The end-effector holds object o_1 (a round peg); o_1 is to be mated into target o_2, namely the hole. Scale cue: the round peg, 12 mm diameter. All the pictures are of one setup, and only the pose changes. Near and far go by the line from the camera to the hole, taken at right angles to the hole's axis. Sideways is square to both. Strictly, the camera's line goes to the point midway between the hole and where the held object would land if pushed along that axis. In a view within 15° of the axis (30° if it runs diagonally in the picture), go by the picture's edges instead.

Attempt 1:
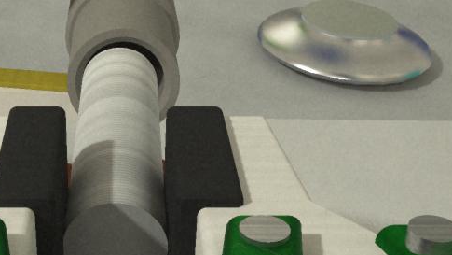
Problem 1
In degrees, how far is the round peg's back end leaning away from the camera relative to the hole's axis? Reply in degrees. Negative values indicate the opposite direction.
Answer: +1
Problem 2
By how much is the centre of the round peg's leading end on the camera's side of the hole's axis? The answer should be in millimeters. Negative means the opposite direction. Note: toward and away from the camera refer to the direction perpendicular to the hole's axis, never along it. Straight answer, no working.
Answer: +4.3
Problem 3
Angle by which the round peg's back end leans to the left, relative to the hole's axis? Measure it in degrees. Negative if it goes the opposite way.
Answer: +1
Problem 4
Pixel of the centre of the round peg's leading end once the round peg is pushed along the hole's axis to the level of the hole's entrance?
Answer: (119, 60)
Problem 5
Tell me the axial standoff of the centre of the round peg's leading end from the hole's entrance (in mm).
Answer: 10.8 mm

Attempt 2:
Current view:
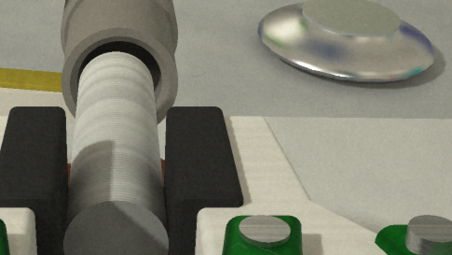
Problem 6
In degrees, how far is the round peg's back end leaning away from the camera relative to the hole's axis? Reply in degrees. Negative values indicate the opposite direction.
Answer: 0
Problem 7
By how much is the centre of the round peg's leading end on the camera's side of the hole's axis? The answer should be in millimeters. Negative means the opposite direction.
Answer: +1.9
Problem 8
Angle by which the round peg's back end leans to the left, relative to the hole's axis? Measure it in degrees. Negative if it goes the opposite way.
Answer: 0
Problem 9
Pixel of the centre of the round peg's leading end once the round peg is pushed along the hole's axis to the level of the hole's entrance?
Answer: (116, 73)
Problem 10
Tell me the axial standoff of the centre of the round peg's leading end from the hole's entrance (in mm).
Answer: 6.2 mm

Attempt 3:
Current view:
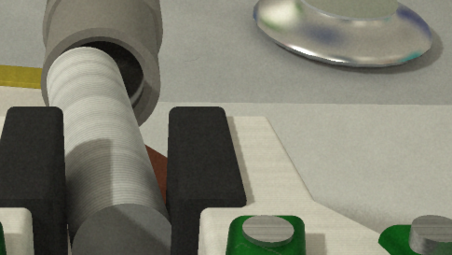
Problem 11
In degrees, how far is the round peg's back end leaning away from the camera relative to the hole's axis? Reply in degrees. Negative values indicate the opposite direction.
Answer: -1
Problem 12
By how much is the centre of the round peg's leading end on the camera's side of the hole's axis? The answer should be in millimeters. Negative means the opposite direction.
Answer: +1.4
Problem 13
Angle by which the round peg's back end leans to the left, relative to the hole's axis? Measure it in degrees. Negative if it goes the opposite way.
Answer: -7
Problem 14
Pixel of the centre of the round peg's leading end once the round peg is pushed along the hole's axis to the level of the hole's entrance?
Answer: (84, 76)
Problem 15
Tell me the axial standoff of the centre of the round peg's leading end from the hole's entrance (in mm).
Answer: 2.6 mm

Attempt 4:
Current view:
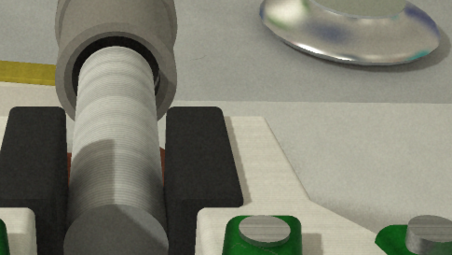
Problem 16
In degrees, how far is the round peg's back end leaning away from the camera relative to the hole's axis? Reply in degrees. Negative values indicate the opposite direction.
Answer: 0
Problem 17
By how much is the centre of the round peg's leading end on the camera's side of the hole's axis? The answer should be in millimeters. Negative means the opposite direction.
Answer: 0.0
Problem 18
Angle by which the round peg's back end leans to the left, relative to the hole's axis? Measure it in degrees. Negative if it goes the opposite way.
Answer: 0
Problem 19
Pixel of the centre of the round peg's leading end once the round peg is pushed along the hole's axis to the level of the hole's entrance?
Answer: (116, 81)
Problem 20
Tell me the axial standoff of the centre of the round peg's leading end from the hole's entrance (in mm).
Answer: 0.2 mm

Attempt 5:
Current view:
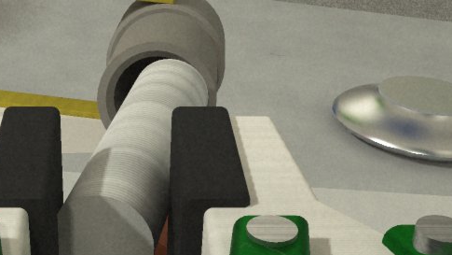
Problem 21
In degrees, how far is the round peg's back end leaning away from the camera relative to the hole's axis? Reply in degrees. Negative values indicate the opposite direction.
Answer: +6
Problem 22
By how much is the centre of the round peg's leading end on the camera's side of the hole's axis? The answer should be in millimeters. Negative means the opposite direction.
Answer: +2.3
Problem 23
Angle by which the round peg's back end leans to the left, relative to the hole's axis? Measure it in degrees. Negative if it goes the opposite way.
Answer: +5
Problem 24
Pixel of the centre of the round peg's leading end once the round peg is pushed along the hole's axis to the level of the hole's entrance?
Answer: (171, 90)
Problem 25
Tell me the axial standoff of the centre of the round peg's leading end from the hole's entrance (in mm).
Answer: 2.7 mm

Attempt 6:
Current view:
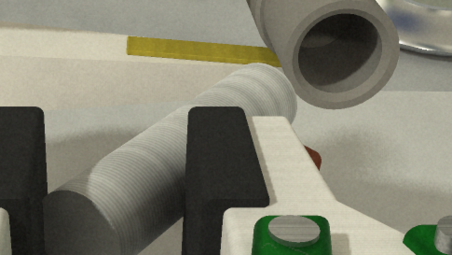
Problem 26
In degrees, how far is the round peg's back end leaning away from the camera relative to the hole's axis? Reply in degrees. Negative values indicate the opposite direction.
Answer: -19
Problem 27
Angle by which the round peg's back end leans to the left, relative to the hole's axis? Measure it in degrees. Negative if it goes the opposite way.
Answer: +29
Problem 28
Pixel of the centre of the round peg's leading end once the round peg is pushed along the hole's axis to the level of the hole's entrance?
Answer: (247, 59)
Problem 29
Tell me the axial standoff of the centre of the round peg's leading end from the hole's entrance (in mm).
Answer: 17.1 mm

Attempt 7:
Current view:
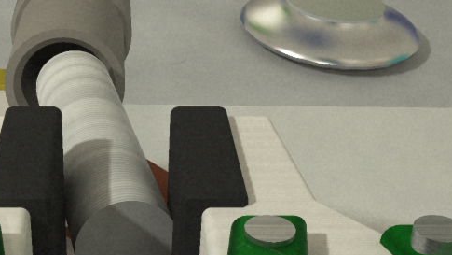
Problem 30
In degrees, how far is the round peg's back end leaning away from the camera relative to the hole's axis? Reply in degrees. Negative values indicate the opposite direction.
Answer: -2
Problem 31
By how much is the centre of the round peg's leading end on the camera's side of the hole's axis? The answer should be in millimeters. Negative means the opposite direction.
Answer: +1.2
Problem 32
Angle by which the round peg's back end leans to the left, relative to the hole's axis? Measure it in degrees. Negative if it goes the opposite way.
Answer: -9
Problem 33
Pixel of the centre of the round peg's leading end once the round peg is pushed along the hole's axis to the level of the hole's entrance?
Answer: (74, 81)
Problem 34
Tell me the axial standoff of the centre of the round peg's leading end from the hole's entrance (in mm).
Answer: 2.2 mm

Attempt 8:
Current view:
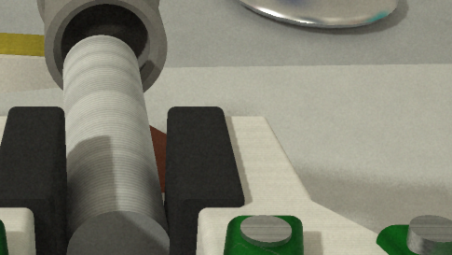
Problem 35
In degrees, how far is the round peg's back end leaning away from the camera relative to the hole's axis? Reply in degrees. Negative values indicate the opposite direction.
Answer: +1
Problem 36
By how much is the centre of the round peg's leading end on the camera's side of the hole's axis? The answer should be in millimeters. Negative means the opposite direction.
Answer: -2.5
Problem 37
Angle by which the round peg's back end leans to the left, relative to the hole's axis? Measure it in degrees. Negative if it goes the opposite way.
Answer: 0
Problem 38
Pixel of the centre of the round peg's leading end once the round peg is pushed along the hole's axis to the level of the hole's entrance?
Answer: (100, 65)
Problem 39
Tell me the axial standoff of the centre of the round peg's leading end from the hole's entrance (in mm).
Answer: 1.9 mm
